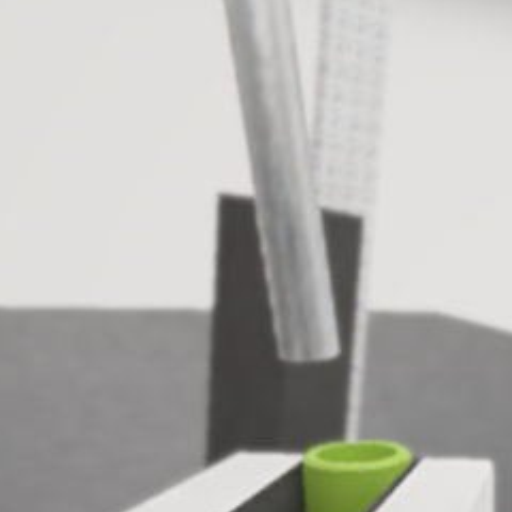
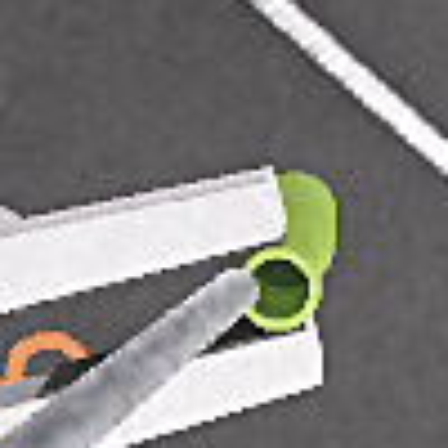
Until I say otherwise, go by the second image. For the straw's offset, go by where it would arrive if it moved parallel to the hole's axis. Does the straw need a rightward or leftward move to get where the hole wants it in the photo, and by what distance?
Rightward, 4.9 mm
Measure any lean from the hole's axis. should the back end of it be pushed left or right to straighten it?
right
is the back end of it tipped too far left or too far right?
left
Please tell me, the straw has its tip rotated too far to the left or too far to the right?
Too far to the right.
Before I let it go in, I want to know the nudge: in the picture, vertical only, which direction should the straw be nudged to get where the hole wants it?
Down
